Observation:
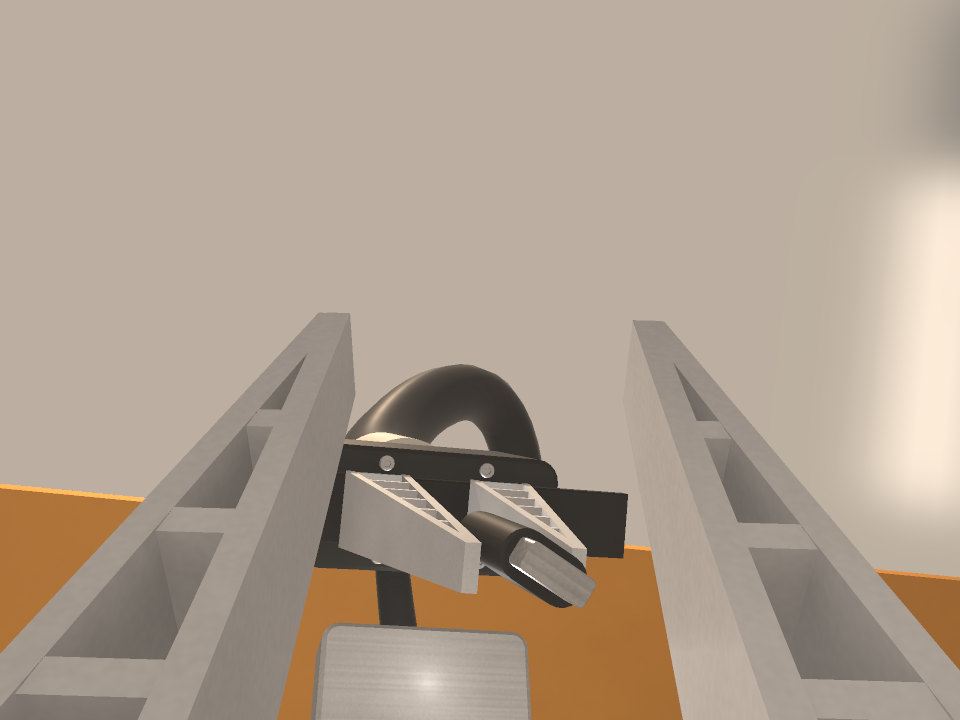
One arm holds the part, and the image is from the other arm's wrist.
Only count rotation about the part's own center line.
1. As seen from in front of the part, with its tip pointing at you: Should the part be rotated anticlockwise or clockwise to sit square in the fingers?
anticlockwise

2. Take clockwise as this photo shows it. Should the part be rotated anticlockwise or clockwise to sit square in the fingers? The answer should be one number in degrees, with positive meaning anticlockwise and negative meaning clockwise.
29
